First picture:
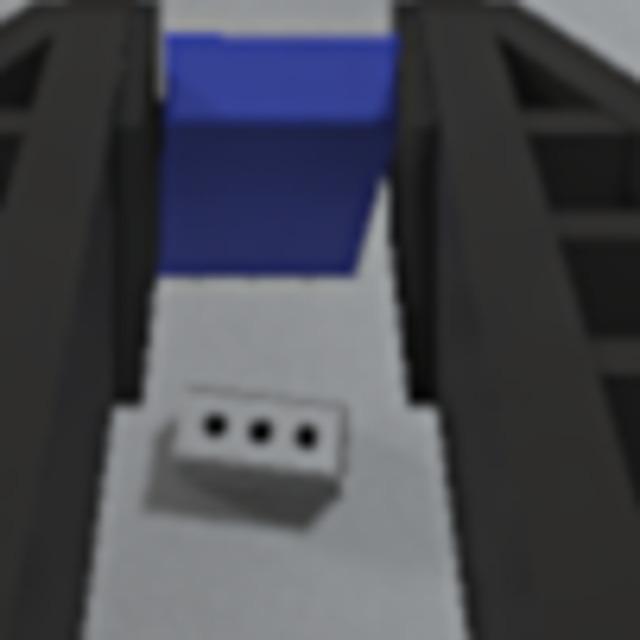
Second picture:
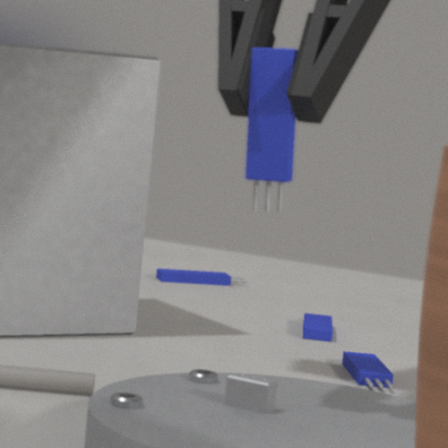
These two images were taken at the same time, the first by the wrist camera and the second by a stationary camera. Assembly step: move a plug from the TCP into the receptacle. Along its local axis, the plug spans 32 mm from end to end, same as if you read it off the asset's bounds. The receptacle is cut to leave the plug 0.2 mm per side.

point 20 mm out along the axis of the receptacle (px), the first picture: (255, 357)
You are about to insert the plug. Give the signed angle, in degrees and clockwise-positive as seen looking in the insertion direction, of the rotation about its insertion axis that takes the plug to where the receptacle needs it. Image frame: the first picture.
+7.1°
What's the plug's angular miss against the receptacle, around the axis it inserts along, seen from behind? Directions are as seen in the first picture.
7.1 degrees counterclockwise
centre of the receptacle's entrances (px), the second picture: (252, 377)
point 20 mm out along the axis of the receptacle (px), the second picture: (262, 280)
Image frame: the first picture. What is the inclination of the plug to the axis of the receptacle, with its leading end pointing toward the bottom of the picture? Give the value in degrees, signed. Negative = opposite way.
-0.4
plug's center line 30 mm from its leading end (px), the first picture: (280, 93)
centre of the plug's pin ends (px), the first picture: (252, 270)
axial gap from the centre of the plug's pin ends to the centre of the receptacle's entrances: 33.8 mm
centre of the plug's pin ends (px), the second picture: (267, 211)
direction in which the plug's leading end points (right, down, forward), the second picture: [-0.05, 1.00, 0.09]
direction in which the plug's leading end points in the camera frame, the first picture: [-0.04, 0.38, 0.92]
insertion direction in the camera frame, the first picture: [0.01, 0.39, 0.92]
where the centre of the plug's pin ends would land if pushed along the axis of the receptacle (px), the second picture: (250, 378)
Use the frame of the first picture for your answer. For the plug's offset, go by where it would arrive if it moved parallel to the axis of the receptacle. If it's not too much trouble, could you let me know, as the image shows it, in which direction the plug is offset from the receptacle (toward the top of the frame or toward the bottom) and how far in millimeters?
Toward the top of the frame, 1.1 mm
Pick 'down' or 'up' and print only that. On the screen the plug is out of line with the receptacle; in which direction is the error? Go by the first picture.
up
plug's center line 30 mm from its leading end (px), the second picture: (275, 59)
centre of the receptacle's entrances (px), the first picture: (261, 431)
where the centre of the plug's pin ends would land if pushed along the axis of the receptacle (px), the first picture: (263, 410)
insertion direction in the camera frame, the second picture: [-0.09, 0.99, 0.11]
